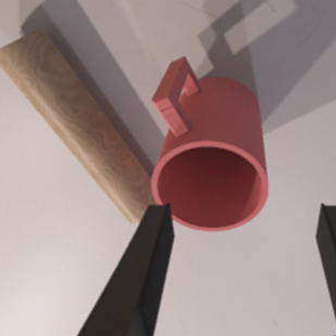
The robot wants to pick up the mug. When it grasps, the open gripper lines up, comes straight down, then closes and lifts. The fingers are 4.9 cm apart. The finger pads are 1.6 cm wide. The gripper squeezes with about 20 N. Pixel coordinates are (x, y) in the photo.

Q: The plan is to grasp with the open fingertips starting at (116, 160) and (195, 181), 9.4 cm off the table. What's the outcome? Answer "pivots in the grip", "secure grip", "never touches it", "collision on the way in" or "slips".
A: secure grip
